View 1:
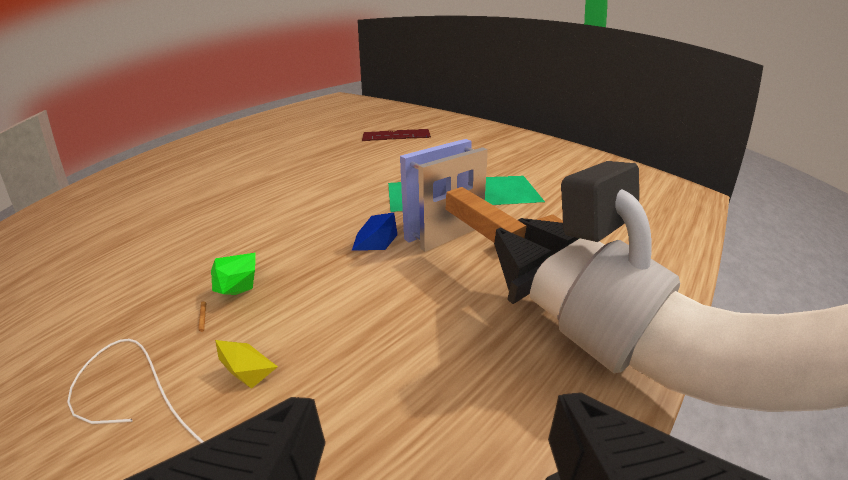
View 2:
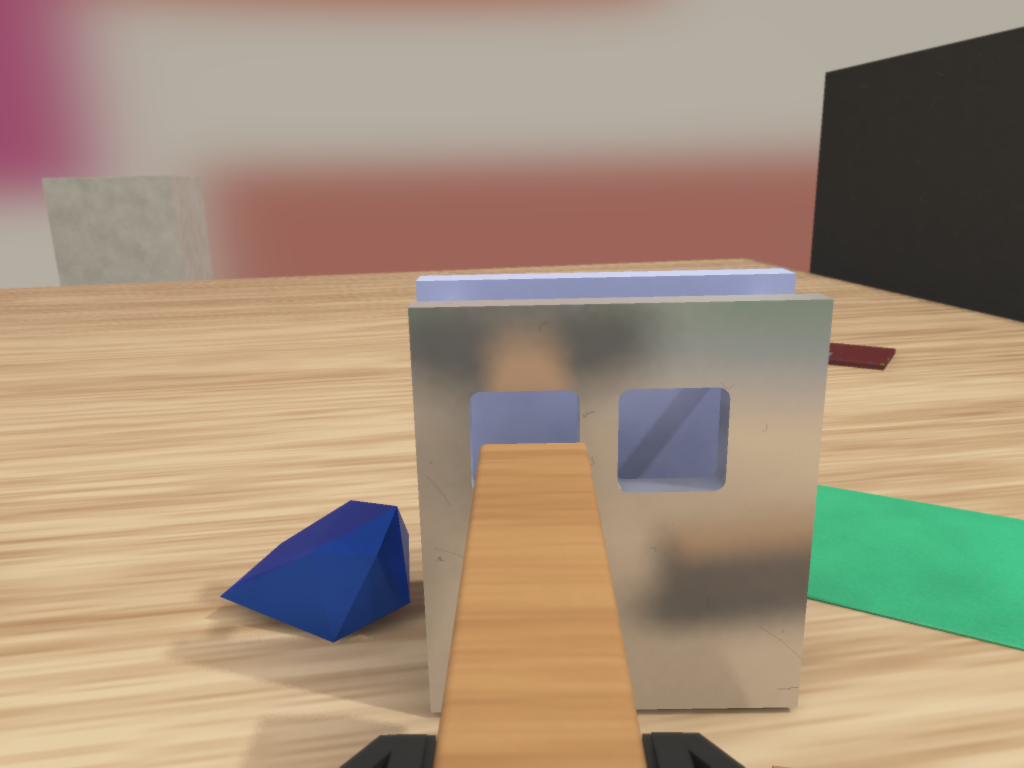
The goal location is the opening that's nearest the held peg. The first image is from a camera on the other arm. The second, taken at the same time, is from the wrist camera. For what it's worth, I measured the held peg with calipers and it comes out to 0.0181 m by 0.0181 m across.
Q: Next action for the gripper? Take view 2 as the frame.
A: Swing the held peg's rear end 3° towards the camera, pivoting on its tip. Shift the held peg 1.3 mm left and 3.6 mm towards the camera. Then guide it straight in.
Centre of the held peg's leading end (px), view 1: (454, 198)
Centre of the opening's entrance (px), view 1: (442, 189)
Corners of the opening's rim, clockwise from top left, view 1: (433, 181), (451, 175), (450, 196), (433, 202)
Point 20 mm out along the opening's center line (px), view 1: (456, 197)
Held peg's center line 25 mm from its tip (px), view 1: (473, 210)
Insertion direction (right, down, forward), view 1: [-0.60, -0.43, 0.68]
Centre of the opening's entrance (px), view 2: (525, 443)
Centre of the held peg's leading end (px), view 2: (534, 492)
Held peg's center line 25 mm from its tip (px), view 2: (535, 571)
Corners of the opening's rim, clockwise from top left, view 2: (468, 392), (580, 390), (579, 493), (472, 495)
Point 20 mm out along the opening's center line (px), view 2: (526, 485)
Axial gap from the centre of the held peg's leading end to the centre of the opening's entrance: 14.7 mm
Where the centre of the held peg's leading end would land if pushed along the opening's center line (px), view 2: (532, 461)
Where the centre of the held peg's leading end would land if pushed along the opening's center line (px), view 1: (443, 192)
